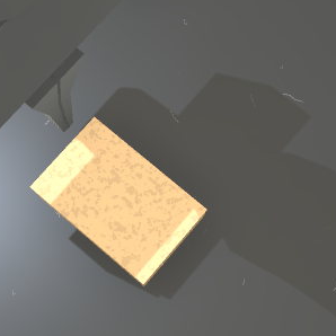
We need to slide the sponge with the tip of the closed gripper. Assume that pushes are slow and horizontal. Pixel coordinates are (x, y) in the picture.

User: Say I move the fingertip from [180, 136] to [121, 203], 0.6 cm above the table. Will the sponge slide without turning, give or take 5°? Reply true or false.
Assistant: true
